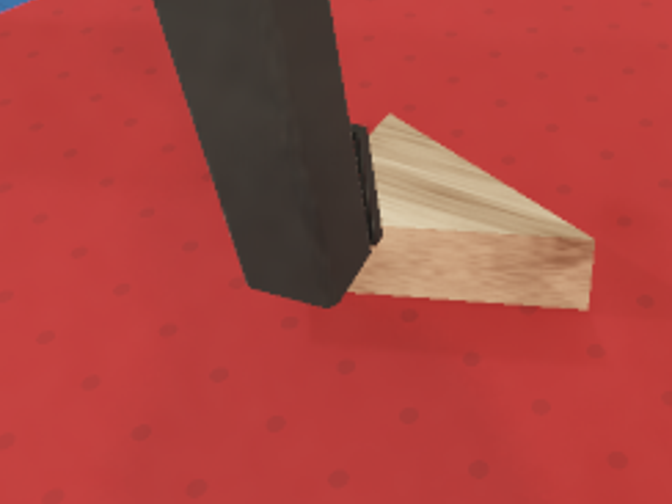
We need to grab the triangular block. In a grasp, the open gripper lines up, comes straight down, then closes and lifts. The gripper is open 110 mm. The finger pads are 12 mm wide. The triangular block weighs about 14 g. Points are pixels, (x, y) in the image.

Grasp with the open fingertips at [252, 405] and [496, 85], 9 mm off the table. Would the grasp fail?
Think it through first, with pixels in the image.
Way in: clear.
The fingers overlap it by 12 mm from their tips.
Width at the pads: 34 mm
Once gripped, the pads press on it about 20° from head-on.
Weight: about 14 g
Center of mass: [425, 223], 8 mm horizontally from the middle of where it's gripped
The pads can hold that.
Answer: No
